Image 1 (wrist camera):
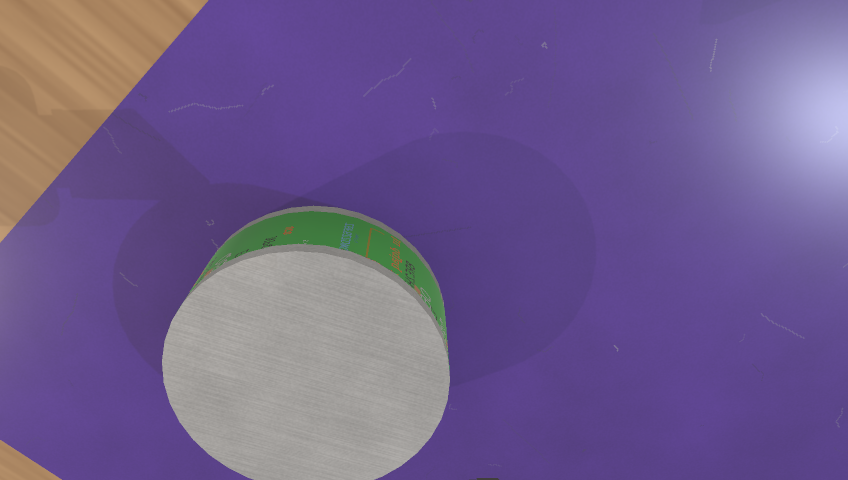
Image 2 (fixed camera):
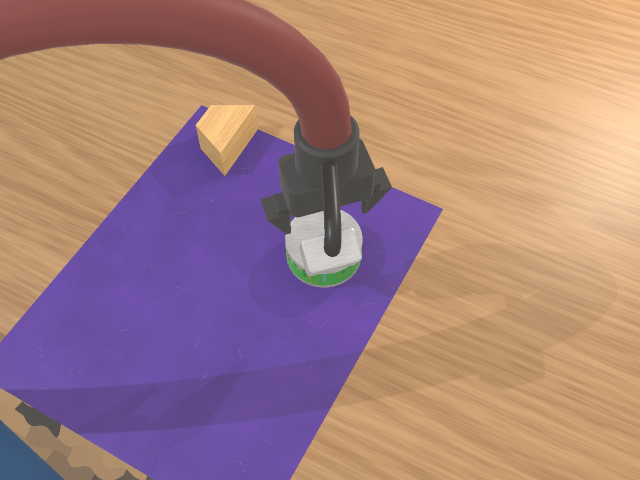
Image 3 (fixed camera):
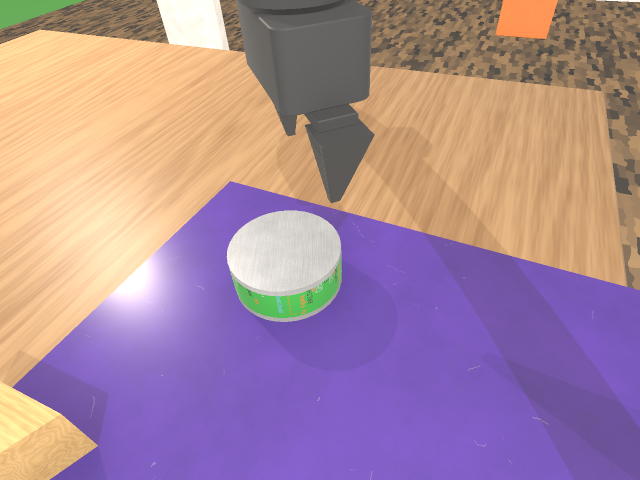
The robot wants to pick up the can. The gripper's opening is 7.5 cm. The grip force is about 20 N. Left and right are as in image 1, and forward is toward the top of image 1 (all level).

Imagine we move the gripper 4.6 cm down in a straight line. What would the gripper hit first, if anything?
Nothing
